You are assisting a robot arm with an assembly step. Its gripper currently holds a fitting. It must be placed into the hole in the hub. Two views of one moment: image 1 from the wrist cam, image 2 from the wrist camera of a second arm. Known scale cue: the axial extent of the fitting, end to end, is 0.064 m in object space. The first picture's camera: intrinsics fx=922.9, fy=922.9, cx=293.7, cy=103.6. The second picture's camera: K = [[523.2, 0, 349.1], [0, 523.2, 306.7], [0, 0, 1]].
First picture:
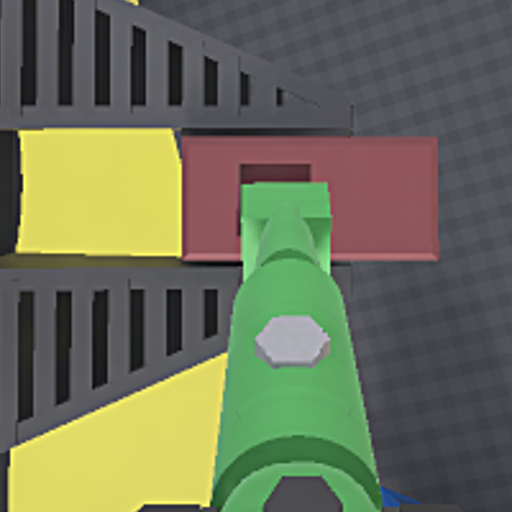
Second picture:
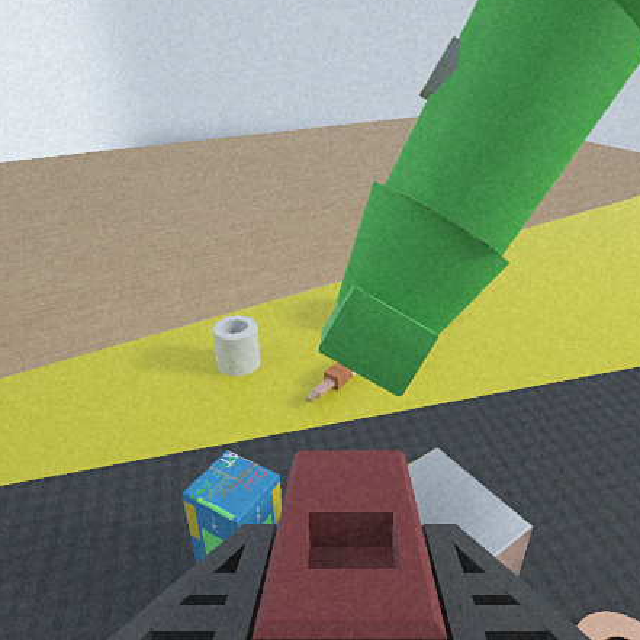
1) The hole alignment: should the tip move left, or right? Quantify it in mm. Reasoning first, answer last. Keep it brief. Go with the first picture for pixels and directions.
Tip at [284, 216], hole at [274, 200]
Gap along the axis ≈ 22.2 mm
Pushed straight in, it lands at [286, 205]
Its miss has a component of 12.7 px right
Scale that way ≈ 6.43 px/mm
Offset = 12.7 / 6.43 = 2.0 mm
Final answer: Left, 2.0 mm
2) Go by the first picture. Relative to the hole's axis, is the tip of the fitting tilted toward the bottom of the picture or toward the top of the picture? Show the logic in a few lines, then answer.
Tip at [284, 216]
30 mm back along its center line: [291, 384]
If it were straight, that would be at [280, 240]
The difference has a component of 151.6 px toward the bottom of the picture
At about 10.0 px/mm, that's 151.6 / 10.0 = 15.2 mm
Its rear end leans asin(15.2 / 30) = 30° that way, so its tip points toward the top of the picture
Final answer: Up
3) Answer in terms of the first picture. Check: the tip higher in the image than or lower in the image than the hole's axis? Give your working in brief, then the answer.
Tip at [284, 216], hole at [274, 200]
Gap along the axis ≈ 22.2 mm
Pushed straight in, it lands at [286, 205]
Its miss has a component of 4.8 px toward the bottom of the picture
Scale that way ≈ 6.45 px/mm
Offset = 4.8 / 6.45 = 0.7 mm
Final answer: Lower
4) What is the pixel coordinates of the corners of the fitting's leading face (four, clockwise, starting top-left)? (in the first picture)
[244, 183], [324, 182], [323, 247], [246, 248]
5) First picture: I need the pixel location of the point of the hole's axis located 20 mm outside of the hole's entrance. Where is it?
[270, 209]
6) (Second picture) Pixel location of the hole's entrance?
[351, 538]
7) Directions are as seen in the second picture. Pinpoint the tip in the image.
[357, 363]
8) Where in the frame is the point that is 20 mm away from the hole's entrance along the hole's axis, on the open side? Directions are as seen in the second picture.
[351, 385]
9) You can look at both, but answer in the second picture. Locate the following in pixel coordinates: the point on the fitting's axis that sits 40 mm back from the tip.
[537, 64]
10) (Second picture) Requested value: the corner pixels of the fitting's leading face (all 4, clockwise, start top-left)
[322, 333], [389, 372], [398, 397], [318, 352]
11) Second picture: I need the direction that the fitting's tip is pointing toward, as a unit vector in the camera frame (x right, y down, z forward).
[-0.51, 0.85, 0.12]
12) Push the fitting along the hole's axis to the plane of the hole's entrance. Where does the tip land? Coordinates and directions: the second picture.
[356, 528]
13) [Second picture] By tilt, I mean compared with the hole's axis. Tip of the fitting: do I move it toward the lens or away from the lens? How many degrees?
Away from the lens, 3°
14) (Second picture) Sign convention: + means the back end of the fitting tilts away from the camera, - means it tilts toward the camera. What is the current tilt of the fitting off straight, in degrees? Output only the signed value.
+3
